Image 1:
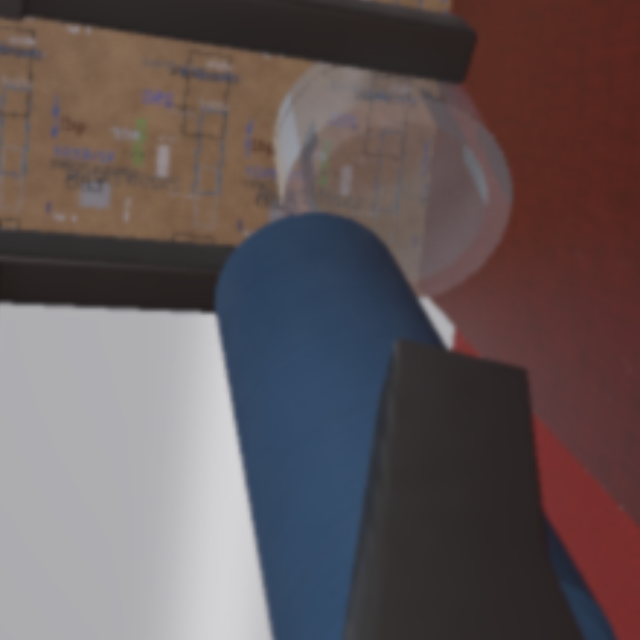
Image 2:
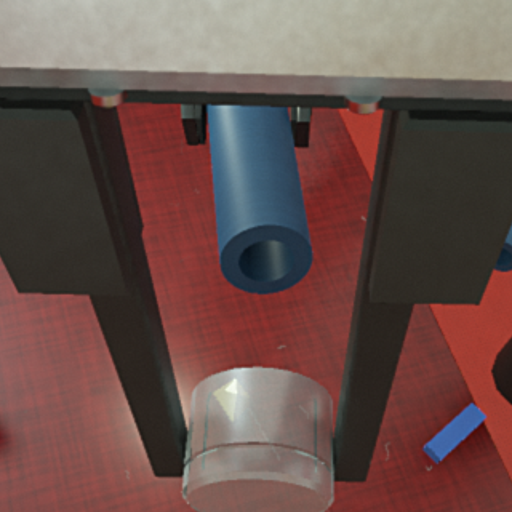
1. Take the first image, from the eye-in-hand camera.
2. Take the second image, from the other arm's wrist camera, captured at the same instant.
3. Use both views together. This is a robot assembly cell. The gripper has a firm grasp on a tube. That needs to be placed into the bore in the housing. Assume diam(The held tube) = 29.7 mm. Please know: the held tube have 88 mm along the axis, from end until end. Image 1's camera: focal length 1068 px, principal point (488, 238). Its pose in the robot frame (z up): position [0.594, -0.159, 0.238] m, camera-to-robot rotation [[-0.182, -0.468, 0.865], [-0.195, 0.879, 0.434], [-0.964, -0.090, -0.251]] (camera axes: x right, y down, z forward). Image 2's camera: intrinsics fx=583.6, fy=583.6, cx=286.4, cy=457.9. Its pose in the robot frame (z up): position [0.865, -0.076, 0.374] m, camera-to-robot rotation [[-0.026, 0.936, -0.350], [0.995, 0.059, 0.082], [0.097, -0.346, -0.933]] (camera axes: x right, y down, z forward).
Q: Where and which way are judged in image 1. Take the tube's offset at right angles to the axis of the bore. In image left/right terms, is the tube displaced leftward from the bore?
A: Yes

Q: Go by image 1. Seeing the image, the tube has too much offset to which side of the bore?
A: The left

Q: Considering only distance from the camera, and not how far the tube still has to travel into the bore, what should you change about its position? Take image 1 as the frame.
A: Move it farther from the camera

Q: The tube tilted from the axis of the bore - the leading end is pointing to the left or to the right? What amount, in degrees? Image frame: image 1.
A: left, 6°

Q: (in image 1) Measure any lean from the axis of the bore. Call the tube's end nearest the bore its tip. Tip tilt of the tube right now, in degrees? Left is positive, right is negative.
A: +6°

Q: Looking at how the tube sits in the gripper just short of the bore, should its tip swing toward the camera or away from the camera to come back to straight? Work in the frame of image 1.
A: Its tip should swing 6° toward the camera.

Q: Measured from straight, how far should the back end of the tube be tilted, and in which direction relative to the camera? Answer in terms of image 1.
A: 6°, away from the camera
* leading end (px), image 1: (310, 299)
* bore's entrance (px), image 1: (399, 205)
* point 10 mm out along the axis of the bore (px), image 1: (407, 229)
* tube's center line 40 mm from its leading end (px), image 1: (359, 430)
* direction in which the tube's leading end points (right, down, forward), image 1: [-0.30, -0.36, 0.88]
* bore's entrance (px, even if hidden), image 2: (262, 405)
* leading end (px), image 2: (266, 261)
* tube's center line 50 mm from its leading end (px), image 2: (253, 155)
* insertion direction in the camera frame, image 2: [-0.02, 0.92, -0.39]
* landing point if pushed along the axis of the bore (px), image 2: (261, 370)
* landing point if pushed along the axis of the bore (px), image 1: (293, 190)
